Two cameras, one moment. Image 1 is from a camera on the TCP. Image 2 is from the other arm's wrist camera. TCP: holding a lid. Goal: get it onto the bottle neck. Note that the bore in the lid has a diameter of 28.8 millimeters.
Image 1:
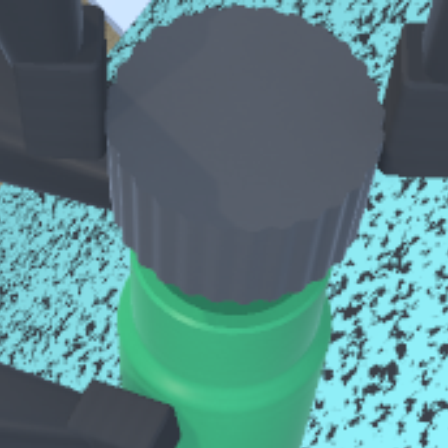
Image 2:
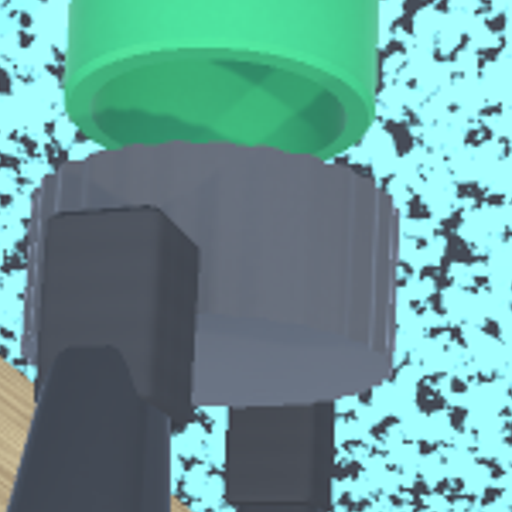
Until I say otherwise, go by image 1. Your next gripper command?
It's lined up and straight, so slide it straight on.
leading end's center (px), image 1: [237, 194]
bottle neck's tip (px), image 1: [232, 242]
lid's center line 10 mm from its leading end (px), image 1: [243, 137]
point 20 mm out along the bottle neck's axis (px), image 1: [243, 133]
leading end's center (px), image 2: [214, 215]
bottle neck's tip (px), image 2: [217, 118]
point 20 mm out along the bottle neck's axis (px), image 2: [205, 335]
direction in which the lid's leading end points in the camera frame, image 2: [0.06, -0.99, 0.14]
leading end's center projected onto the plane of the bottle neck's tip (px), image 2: [220, 118]
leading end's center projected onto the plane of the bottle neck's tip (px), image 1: [232, 240]
